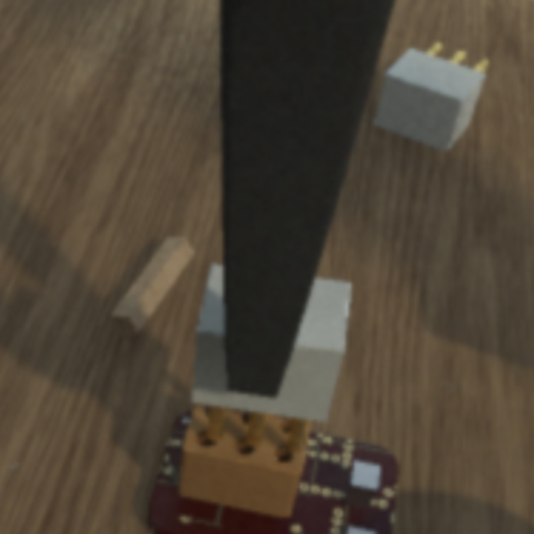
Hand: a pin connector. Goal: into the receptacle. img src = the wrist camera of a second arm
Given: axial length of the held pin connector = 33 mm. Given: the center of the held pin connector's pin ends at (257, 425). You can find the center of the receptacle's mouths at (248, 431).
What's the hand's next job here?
Tilt the pin connector's upper end 3 degrees to the far side, pivoting on its leading end. Twist it 3 degrees clockwise, as seen from its upper end. Shift the pin connector 1.6 mm left. Then guide it straight in.
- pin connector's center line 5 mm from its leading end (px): (259, 409)
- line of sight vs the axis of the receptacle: 42 degrees
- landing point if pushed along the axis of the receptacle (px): (255, 433)
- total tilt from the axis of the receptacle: 4 degrees
